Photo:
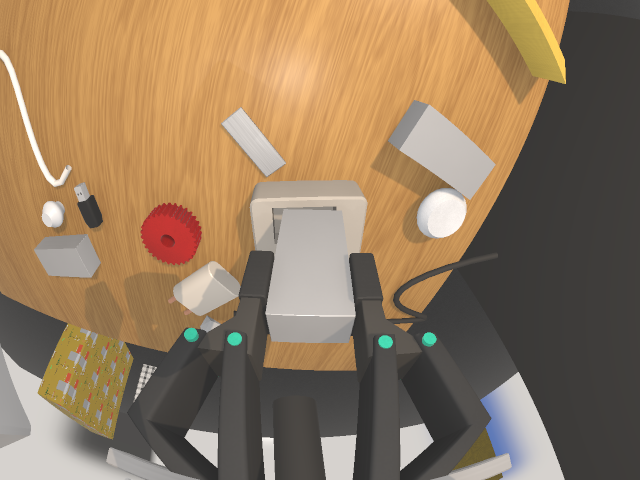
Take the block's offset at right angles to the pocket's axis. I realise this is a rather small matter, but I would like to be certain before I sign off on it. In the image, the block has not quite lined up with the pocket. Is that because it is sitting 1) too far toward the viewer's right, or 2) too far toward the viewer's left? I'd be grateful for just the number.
1
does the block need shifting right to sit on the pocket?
no
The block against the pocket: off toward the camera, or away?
toward the camera
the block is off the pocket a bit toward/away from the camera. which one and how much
toward, 3.3 mm
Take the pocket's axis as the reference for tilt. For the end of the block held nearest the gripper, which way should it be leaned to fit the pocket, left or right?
right
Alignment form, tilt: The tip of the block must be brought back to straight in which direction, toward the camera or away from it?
The tip must be brought back 2° away from the camera.
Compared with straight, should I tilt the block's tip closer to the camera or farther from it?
Farther from the camera.
